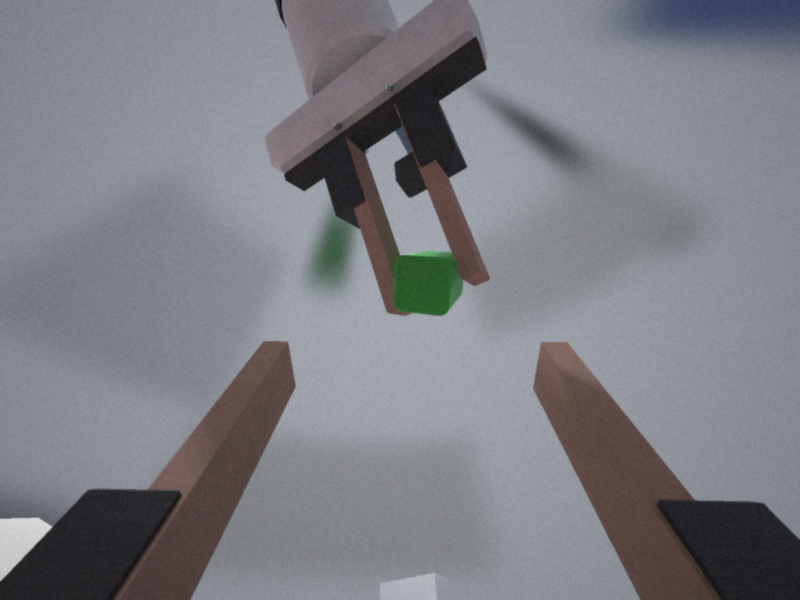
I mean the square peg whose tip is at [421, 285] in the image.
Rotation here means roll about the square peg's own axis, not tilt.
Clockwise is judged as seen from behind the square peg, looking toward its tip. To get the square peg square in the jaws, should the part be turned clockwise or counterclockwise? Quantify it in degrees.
clockwise, 29°

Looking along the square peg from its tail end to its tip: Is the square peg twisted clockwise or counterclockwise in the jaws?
counterclockwise
